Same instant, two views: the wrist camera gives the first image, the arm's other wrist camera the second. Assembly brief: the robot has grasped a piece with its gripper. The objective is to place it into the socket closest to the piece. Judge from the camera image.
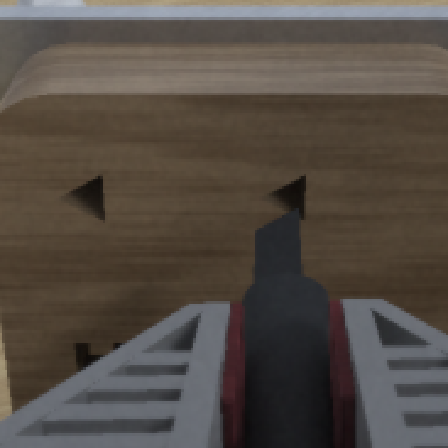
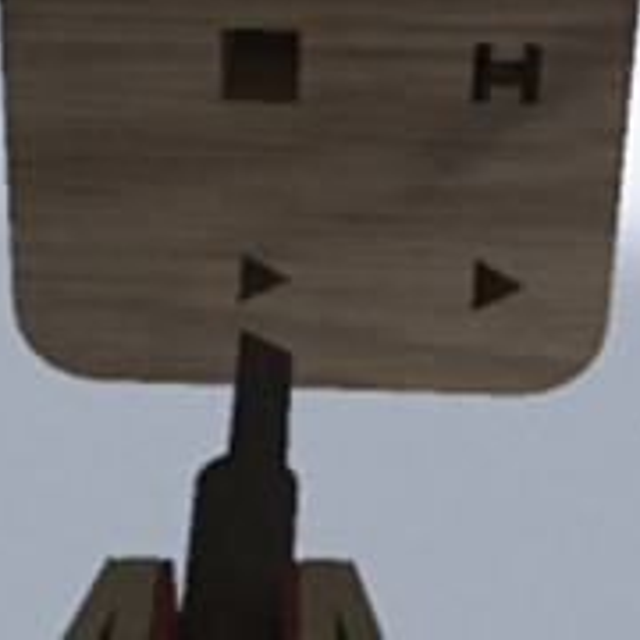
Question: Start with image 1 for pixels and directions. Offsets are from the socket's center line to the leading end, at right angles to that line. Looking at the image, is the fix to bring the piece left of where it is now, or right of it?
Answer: The fix is to bring it right.

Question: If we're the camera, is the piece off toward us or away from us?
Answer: toward us

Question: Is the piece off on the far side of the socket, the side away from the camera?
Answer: No

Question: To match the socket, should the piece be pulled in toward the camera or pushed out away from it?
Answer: Pushed out
